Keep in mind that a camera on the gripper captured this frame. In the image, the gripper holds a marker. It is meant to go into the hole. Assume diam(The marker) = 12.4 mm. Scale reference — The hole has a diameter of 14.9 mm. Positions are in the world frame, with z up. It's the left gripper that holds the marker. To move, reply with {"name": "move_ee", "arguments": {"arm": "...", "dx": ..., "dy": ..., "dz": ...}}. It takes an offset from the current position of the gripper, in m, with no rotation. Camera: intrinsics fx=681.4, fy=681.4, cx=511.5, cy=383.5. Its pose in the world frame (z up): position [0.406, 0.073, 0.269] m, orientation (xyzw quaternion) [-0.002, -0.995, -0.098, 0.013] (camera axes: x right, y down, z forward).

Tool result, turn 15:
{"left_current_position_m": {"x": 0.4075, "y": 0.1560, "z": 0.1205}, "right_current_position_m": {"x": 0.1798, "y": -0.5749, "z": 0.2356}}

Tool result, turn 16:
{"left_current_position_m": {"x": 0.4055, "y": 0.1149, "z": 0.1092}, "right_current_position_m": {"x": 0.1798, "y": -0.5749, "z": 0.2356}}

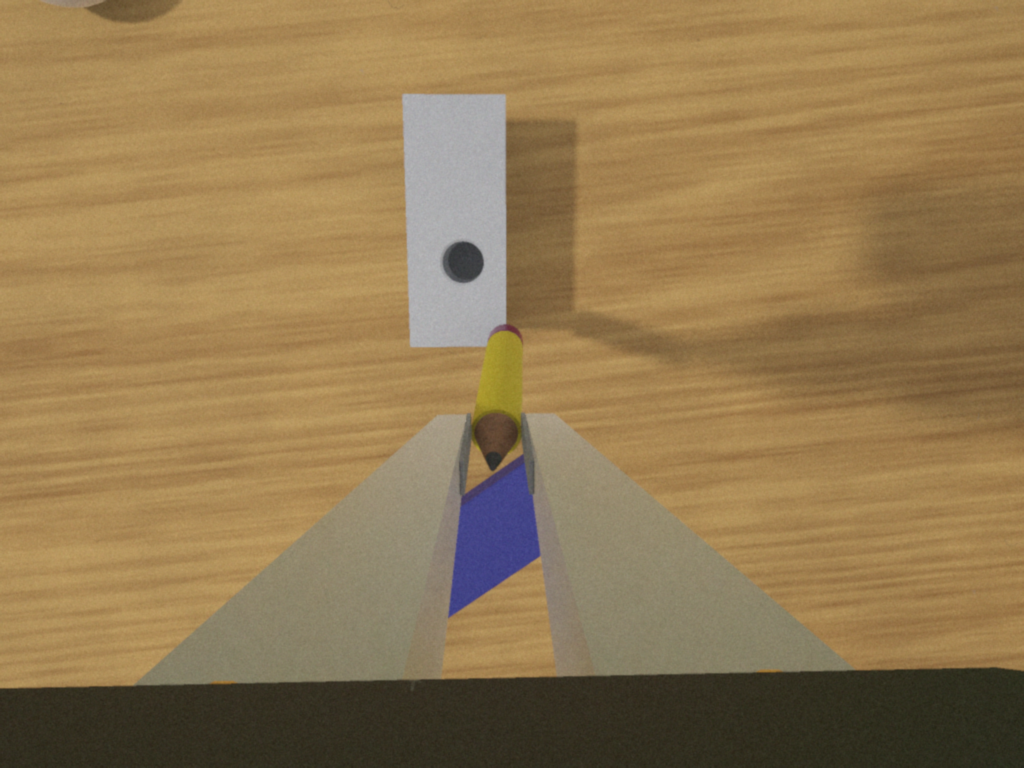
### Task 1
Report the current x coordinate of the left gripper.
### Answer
0.4055 m

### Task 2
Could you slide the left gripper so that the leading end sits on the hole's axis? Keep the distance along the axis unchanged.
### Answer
{"name": "move_ee", "arguments": {"arm": "left", "dx": 0.0150, "dy": -0.0272, "dz": 0.0000}}

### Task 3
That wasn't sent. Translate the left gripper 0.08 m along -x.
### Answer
{"name": "move_ee", "arguments": {"arm": "left", "dx": -0.0800, "dy": 0.0000, "dz": 0.0000}}
